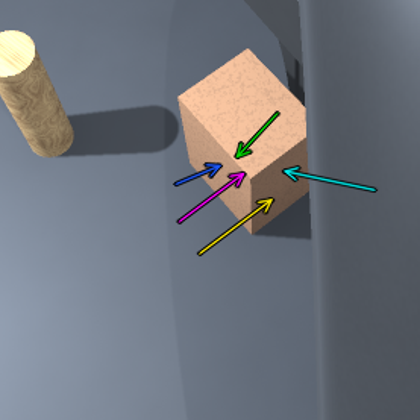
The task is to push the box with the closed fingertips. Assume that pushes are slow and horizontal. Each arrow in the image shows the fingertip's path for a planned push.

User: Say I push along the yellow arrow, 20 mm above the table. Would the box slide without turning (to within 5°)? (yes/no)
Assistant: no
